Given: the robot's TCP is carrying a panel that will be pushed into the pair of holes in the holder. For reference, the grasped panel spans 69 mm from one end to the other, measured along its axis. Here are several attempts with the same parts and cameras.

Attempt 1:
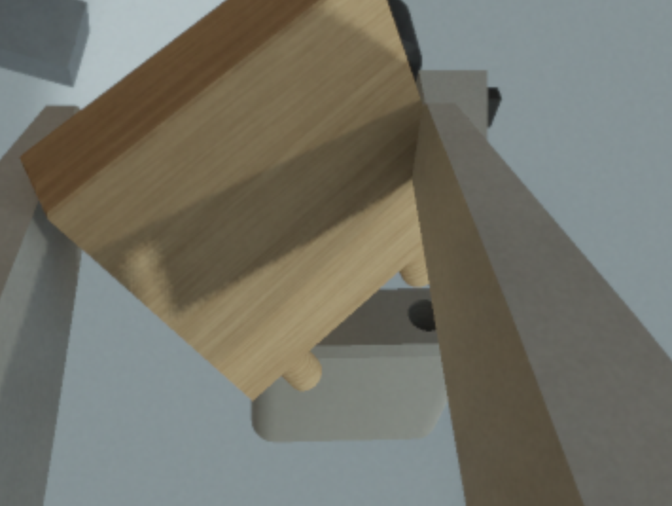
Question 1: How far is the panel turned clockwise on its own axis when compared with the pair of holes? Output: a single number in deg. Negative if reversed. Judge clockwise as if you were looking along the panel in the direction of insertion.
-32
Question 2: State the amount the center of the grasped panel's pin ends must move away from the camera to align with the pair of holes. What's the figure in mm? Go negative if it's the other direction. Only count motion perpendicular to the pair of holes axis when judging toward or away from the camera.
5.5
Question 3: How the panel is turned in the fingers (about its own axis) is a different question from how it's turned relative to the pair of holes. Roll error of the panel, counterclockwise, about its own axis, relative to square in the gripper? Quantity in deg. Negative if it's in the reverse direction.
32
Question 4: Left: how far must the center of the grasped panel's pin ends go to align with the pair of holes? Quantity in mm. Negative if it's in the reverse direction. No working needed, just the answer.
1.8
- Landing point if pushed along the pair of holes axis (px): (359, 341)

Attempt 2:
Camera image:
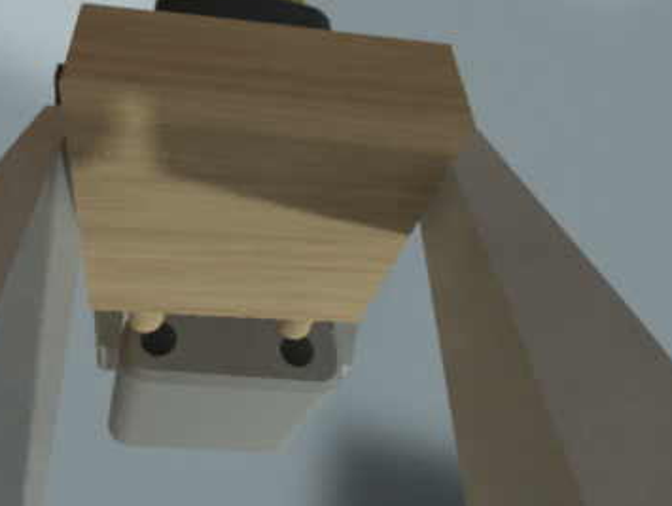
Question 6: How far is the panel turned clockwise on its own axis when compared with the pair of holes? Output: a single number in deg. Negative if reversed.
0
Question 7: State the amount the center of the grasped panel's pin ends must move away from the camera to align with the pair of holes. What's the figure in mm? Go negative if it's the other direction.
-0.2
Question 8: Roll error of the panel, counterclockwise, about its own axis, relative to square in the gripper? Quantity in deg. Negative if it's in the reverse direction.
0
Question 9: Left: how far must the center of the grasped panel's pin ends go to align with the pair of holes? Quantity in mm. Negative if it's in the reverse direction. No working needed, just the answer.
-3.6
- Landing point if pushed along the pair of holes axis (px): (214, 336)
